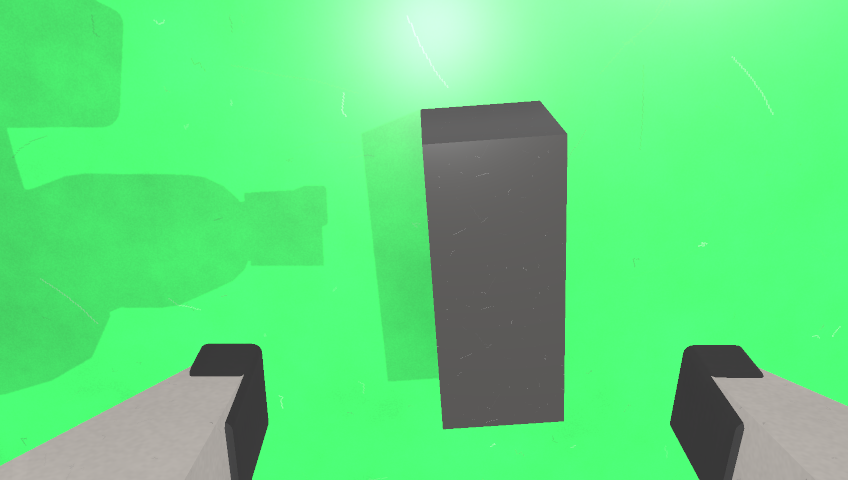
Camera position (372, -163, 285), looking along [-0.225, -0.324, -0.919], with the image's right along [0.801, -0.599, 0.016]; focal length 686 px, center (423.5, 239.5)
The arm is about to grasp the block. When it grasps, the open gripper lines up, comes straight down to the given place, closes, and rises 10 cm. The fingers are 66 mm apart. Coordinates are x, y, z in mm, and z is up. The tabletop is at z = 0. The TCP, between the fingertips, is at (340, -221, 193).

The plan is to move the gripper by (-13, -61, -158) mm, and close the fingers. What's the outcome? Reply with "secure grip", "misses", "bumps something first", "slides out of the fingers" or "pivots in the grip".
secure grip
